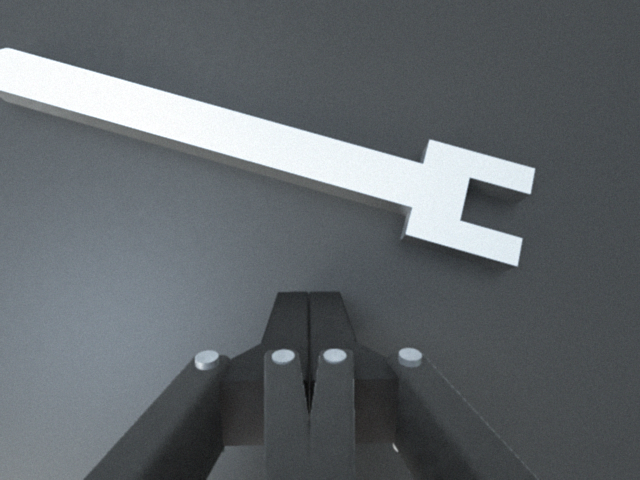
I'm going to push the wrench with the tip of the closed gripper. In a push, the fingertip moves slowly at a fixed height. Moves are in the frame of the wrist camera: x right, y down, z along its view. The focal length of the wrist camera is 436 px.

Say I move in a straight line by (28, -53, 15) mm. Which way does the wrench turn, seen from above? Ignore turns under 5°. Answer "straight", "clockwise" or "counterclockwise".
counterclockwise

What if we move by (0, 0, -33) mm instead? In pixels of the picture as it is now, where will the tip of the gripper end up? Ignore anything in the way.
(305, 342)

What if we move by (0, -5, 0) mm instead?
(308, 298)
